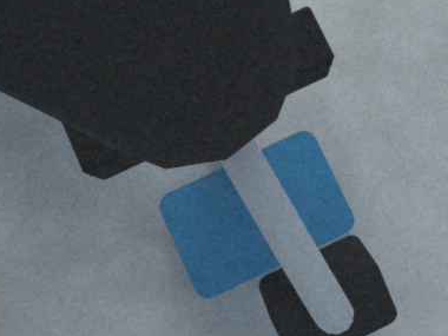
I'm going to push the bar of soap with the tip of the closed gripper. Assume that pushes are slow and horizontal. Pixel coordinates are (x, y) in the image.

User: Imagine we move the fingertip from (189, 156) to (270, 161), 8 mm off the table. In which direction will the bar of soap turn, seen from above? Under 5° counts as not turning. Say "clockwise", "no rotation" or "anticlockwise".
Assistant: clockwise
